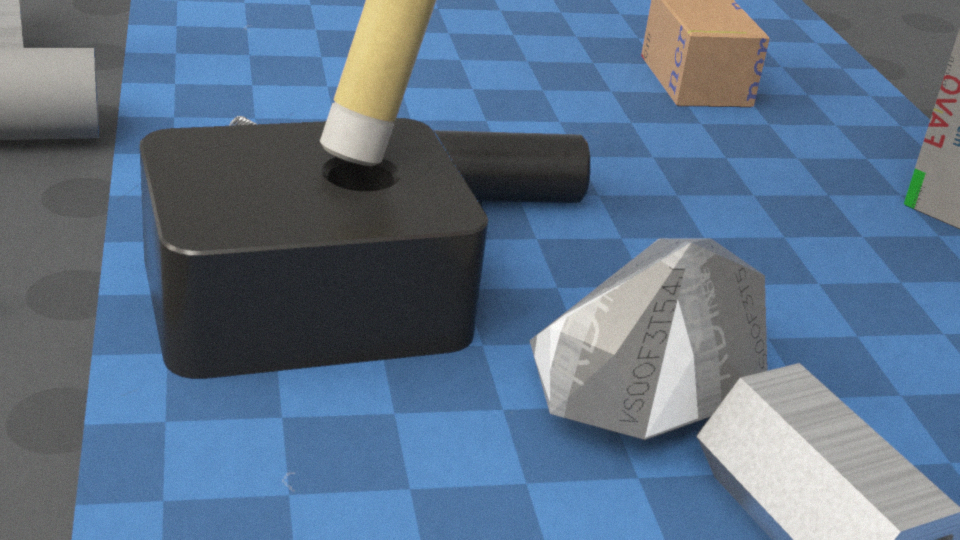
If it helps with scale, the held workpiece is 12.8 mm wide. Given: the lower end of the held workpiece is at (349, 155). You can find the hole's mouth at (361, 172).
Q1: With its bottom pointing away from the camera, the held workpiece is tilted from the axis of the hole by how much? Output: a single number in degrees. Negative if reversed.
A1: -16
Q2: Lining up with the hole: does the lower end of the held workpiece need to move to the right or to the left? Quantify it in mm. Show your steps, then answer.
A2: Bottom at (349, 155), hole at (361, 172)
Gap along the axis ≈ 2.4 mm
Pushed straight in, it lands at (348, 166)
Its miss has a component of 12.8 px to the left
Scale that way ≈ 5.05 px/mm
Offset = 12.8 / 5.05 = 2.5 mm
So: Right, 2.5 mm
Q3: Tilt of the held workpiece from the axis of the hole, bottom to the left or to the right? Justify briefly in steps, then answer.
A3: Bottom at (349, 155)
20 mm back along its center line: (381, 60)
If it were straight, that would be at (354, 62)
The difference has a component of 26.7 px to the right
At about 5.21 px/mm, that's 26.7 / 5.21 = 5.1 mm
Its back end leans asin(5.1 / 20) = 15° that way, so its bottom points to the left
So: Left
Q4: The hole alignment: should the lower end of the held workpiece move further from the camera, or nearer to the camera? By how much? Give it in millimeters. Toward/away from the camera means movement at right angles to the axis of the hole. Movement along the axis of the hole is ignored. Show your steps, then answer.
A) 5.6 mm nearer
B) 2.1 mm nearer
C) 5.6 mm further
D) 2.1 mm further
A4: Bottom at (349, 155), hole at (361, 172)
Gap along the axis ≈ 2.4 mm
Pushed straight in, it lands at (348, 166)
Its miss has a component of 5.0 px further from the camera
Scale that way ≈ 2.36 px/mm
Offset = 5.0 / 2.36 = 2.1 mm
So: B
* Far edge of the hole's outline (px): (362, 156)
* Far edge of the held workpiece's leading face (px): (348, 149)
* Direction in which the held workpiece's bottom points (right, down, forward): [-0.33, 0.91, 0.24]
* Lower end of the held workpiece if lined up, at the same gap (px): (361, 161)
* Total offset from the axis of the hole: 3.3 mm
